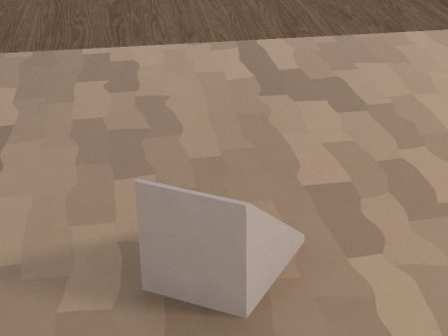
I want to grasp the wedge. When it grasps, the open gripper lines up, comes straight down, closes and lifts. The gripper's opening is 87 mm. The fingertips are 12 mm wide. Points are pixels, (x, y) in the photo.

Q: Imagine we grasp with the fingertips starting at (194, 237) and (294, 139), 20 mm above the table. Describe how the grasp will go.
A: A finger hits the wedge on the way in.
